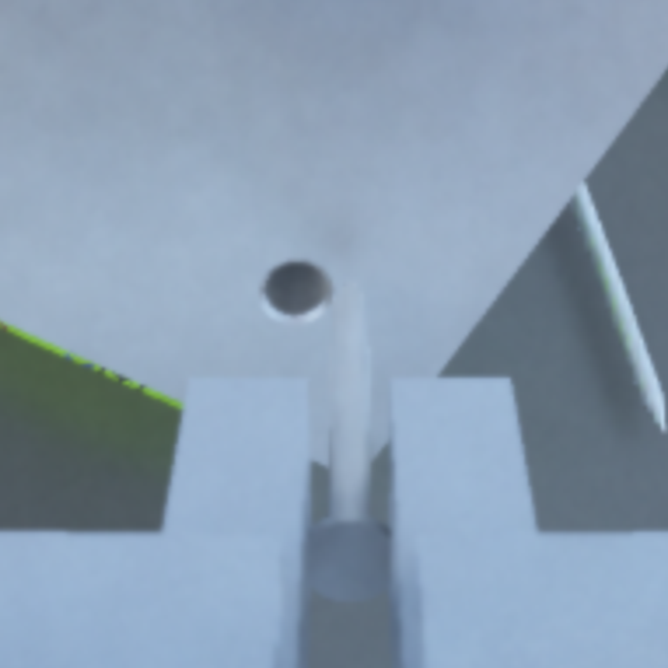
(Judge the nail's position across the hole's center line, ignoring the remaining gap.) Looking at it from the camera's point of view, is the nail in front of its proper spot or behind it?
front
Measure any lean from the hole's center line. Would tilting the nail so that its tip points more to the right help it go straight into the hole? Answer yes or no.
no
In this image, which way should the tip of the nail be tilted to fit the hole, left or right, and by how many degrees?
Left, 5 degrees
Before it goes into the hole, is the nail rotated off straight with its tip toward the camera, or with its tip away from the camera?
It's rotated with its tip away from the camera.
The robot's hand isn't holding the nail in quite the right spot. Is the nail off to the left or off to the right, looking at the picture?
It's off to the right.
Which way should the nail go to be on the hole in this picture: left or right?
left
